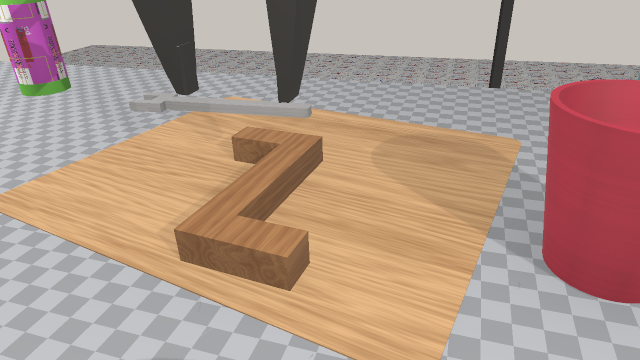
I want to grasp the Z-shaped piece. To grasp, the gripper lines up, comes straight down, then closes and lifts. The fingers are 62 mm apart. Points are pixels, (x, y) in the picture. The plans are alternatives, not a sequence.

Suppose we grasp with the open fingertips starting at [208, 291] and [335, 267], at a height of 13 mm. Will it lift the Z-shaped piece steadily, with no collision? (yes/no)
no

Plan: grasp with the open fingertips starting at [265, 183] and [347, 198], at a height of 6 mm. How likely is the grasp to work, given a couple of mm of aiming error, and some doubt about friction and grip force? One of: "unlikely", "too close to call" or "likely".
unlikely

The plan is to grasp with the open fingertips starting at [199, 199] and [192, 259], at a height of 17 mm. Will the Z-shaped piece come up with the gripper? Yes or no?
No

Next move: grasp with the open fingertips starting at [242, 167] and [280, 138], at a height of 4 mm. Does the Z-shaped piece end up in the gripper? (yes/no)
yes

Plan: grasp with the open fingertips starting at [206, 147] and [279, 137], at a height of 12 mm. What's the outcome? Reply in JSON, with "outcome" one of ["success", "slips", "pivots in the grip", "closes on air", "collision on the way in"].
{"outcome": "slips"}

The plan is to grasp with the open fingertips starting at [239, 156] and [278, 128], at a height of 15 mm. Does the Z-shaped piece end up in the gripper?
Yes
